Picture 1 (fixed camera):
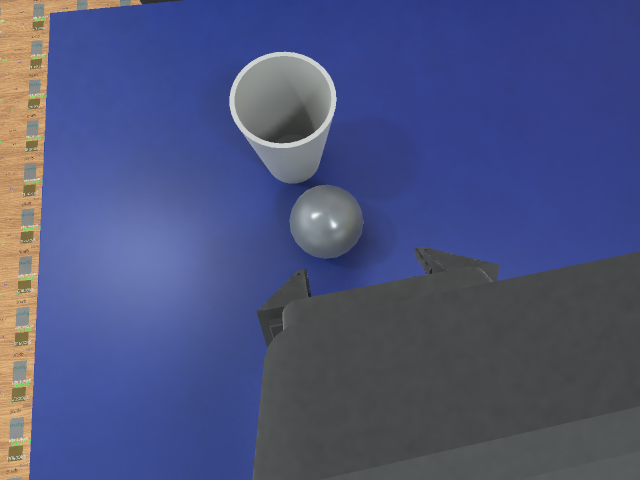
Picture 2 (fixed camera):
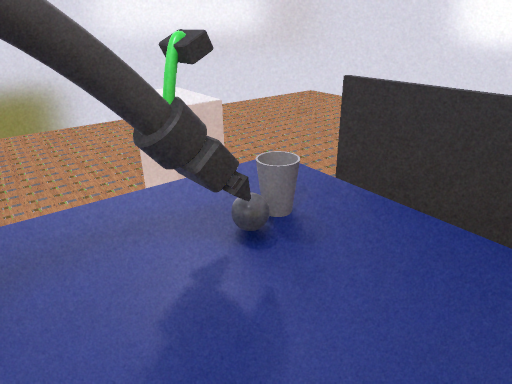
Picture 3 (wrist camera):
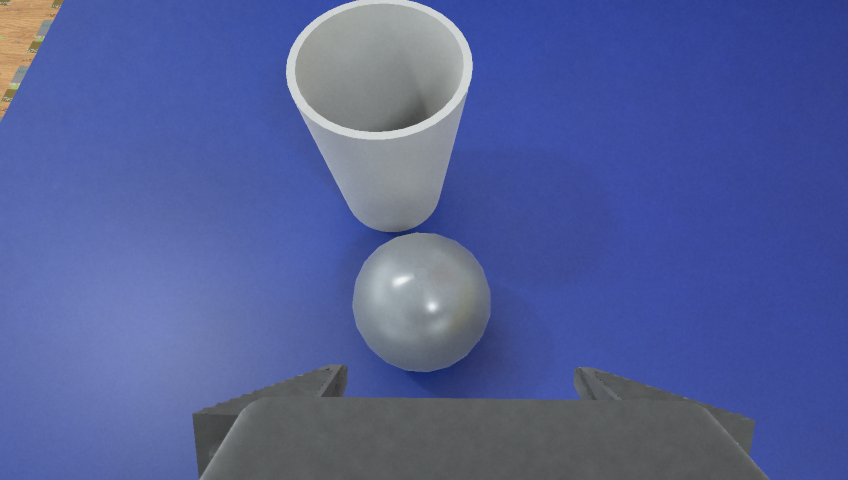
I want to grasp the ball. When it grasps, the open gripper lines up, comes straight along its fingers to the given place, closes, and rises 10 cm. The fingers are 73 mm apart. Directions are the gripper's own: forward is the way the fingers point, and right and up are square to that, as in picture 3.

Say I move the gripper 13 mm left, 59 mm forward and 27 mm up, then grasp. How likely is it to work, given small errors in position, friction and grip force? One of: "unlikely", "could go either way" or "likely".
unlikely

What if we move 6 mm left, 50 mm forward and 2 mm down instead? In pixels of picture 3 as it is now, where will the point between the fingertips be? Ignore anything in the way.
(438, 321)

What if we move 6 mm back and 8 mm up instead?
(461, 359)

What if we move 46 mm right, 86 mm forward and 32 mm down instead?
(544, 352)
